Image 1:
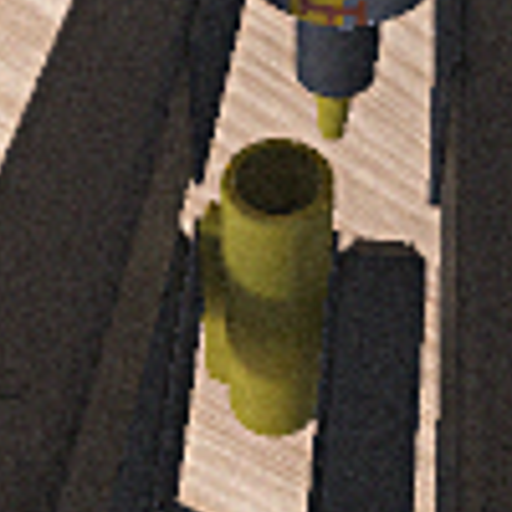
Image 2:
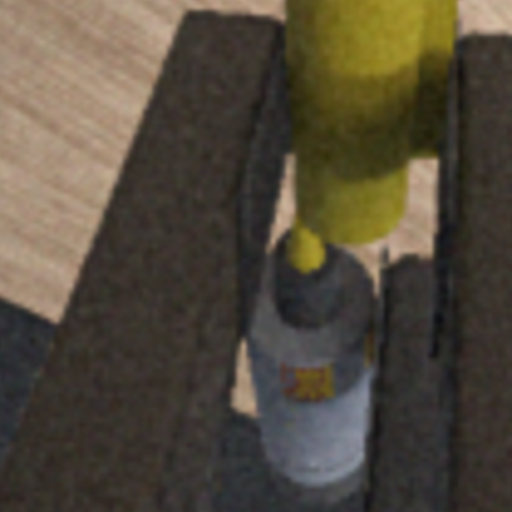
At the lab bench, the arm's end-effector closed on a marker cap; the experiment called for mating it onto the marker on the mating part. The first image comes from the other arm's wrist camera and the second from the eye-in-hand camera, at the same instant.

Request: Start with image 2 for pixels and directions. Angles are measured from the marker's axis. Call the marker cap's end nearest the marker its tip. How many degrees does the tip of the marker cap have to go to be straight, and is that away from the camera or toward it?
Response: 3°, away from the camera

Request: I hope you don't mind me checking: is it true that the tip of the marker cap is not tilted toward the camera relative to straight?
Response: No

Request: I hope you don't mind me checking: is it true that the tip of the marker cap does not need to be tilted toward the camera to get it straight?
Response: Yes

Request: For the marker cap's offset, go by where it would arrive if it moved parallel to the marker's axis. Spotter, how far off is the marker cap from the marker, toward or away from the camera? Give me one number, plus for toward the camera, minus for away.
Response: +1 mm

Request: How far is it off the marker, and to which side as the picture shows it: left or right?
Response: 4 mm to the right
